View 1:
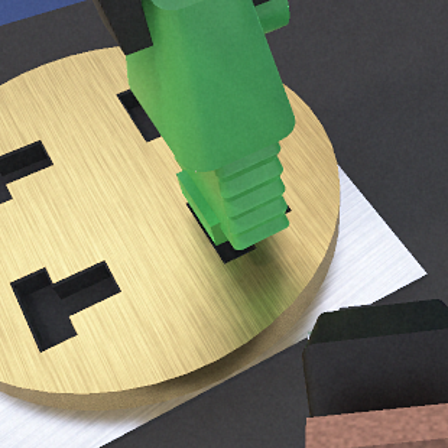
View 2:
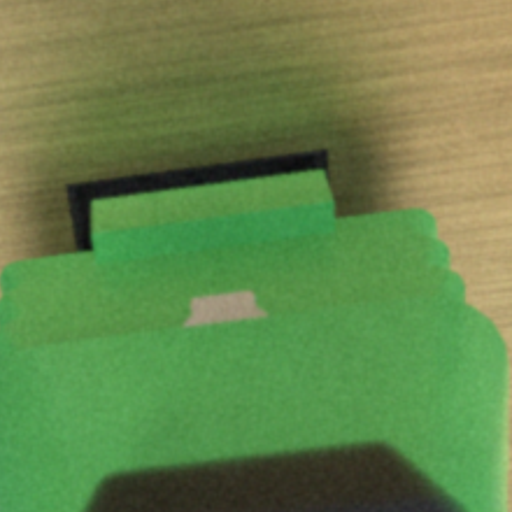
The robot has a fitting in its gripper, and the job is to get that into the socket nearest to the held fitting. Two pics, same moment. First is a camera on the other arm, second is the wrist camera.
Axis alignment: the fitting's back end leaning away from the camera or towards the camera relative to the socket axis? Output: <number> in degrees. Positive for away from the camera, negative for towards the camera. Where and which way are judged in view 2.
-1
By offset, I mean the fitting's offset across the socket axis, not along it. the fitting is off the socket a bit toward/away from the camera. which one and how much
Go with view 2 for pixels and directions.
toward, 3.0 mm
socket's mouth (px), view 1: x=243, y=214
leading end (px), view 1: x=233, y=204
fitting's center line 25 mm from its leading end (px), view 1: x=223, y=160
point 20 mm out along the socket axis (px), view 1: x=237, y=181
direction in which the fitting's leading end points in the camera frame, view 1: [0.03, 0.46, 0.89]
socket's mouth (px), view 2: x=208, y=287
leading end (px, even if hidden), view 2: x=218, y=287
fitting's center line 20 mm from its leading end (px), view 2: x=226, y=351
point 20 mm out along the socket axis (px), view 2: x=216, y=350
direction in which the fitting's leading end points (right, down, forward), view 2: [0.00, -0.58, 0.81]
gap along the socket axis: 6.8 mm
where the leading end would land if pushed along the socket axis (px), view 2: x=215, y=266
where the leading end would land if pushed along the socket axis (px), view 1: x=235, y=215
